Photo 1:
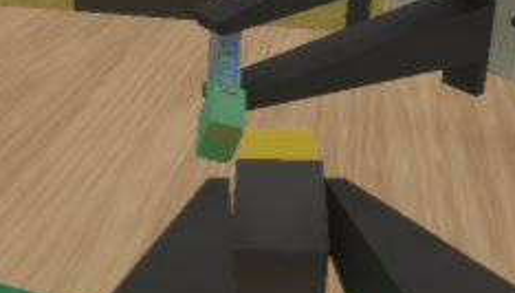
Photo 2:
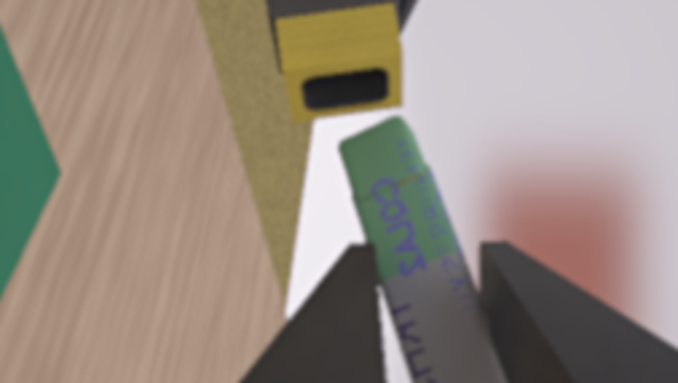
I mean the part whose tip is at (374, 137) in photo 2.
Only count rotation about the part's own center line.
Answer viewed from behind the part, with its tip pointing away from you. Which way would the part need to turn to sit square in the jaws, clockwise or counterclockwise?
Clockwise
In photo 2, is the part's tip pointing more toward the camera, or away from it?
Away
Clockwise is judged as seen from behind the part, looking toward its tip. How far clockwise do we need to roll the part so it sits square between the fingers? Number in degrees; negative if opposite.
21
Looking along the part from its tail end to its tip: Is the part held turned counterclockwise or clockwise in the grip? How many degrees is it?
Counterclockwise, 21 deg
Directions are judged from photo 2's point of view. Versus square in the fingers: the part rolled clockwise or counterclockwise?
Counterclockwise
